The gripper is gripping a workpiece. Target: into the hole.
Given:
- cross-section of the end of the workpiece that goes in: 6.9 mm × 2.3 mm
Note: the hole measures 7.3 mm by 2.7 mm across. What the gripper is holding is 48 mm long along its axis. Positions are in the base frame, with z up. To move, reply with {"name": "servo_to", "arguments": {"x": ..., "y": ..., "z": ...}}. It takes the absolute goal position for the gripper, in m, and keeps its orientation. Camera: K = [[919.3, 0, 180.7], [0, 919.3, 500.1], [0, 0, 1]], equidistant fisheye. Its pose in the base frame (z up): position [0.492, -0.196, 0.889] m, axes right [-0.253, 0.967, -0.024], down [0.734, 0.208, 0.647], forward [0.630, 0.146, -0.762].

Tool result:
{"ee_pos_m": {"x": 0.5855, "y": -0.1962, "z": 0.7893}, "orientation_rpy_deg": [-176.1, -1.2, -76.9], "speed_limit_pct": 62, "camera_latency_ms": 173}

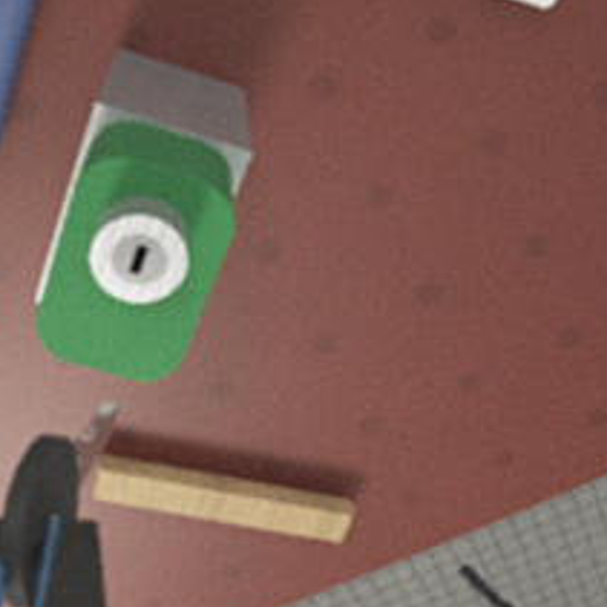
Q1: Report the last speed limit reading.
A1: 62%

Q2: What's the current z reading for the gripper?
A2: 0.7893 m

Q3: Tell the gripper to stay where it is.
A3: {"name": "servo_to", "arguments": {"x": 0.5855, "y": -0.1962, "z": 0.7893}}
